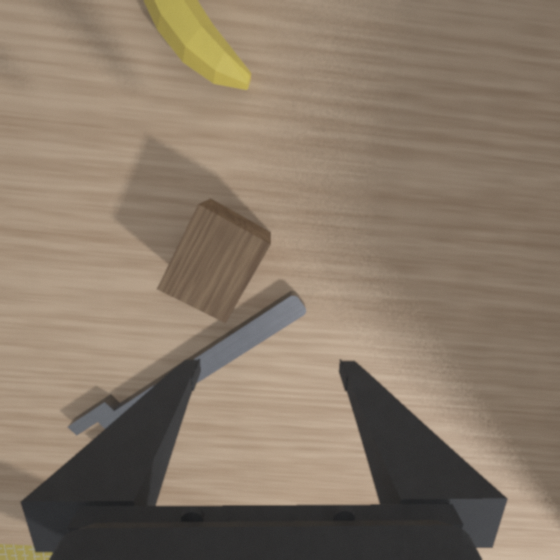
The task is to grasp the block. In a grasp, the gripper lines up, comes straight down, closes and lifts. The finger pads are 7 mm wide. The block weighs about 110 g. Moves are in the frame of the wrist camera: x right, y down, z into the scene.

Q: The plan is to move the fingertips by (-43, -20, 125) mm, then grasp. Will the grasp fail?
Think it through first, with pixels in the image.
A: Open fingertips: (184, 302) and (260, 303)
Their height above the table: 20 mm
Way in: clear.
The fingers overlap it by 29 mm from their tips.
They meet a corner or a slope.
That's too steep for friction to hold.
Answer: Yes.

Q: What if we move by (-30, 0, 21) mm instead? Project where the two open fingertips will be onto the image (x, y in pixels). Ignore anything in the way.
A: (151, 354) and (273, 355)

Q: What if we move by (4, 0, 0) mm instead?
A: (209, 365) and (347, 366)

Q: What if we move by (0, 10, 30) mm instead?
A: (213, 369) and (329, 369)

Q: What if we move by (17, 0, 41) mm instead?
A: (246, 346) and (355, 347)

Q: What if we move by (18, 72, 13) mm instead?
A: (244, 504) and (370, 503)

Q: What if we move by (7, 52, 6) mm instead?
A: (219, 471) and (352, 470)

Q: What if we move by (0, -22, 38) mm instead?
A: (216, 309) and (327, 310)

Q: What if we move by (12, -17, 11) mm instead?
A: (229, 323) and (358, 324)
